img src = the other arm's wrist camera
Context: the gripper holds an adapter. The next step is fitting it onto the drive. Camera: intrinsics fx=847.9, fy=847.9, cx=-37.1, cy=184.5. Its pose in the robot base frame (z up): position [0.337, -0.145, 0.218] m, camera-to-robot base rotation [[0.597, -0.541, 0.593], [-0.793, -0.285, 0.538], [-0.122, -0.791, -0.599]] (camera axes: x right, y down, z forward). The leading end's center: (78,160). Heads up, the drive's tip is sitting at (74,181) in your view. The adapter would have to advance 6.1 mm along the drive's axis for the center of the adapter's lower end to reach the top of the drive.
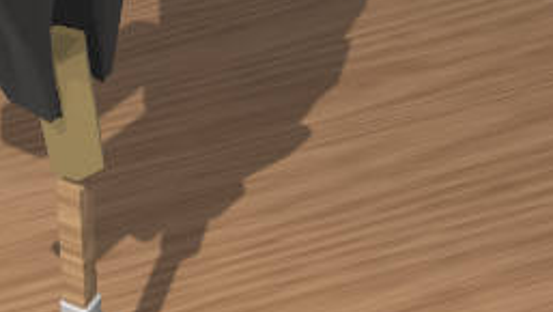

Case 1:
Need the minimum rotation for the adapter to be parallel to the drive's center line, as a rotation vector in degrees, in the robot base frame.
[0, 11, 0]
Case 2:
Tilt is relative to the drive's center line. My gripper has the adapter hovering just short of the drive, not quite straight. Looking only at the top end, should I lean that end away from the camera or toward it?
Away from the camera.
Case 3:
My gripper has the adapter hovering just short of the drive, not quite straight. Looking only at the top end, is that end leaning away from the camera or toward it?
Toward the camera.
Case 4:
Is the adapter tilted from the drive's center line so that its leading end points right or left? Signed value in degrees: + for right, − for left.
+6
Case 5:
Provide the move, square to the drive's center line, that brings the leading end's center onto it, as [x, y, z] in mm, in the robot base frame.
[0.0, 1.4, 0.0]
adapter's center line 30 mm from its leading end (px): (57,54)
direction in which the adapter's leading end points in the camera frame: [0.23, 0.67, 0.70]
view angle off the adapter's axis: 45 degrees
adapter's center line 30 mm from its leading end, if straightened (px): (71,38)
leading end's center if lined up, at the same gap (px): (72,159)
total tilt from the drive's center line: 11 degrees
